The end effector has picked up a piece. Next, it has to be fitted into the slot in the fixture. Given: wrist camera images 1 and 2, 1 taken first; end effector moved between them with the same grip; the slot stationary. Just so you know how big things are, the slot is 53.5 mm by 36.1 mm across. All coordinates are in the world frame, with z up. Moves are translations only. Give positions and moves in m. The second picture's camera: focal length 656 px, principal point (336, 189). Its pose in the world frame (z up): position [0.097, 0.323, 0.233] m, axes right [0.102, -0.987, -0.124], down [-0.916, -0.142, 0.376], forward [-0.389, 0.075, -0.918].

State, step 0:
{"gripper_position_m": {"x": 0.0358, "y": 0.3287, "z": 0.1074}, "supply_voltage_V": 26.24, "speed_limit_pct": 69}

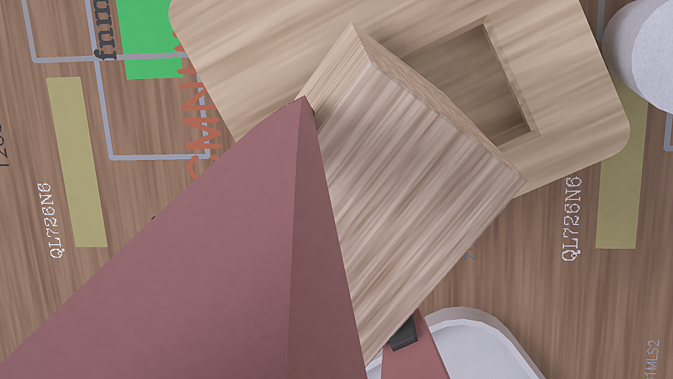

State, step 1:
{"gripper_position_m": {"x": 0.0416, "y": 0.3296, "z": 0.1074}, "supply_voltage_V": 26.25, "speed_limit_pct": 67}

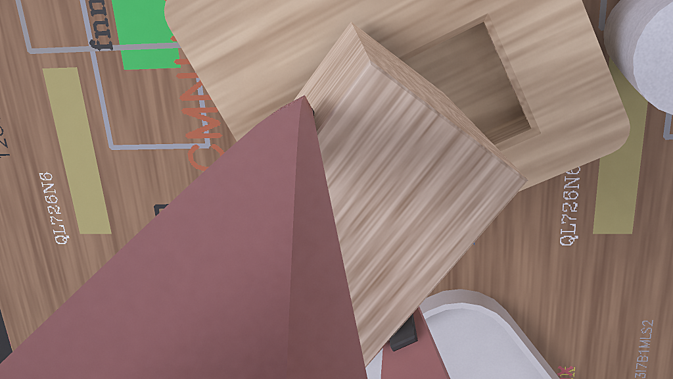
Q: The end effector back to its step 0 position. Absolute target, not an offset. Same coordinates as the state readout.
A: {"x": 0.0358, "y": 0.3287, "z": 0.1074}
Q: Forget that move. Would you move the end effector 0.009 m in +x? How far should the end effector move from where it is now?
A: {"x": 0.0090, "y": 0.0000, "z": 0.0000}
